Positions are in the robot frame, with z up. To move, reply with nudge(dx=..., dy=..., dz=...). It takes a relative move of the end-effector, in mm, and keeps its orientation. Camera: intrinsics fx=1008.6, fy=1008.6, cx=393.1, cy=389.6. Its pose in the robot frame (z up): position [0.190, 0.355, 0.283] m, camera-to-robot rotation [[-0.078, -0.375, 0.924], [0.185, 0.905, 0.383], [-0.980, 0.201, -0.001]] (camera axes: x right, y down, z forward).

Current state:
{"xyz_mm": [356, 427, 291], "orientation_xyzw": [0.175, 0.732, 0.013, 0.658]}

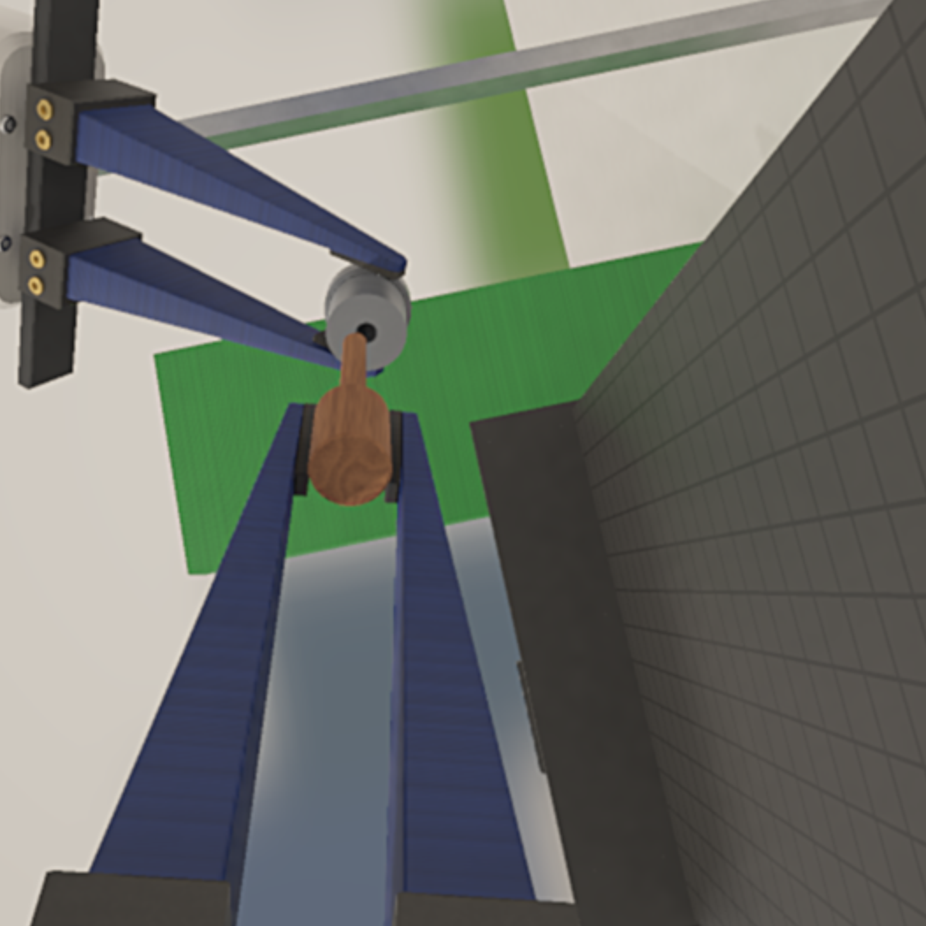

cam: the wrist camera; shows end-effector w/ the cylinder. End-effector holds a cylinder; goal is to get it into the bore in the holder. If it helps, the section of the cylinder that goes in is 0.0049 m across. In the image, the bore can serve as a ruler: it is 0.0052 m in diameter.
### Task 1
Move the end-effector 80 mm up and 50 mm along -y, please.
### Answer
nudge(dx=0, dy=-50, dz=80)

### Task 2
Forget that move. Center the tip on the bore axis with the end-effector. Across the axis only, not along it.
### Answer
nudge(dx=0, dy=7, dz=0)
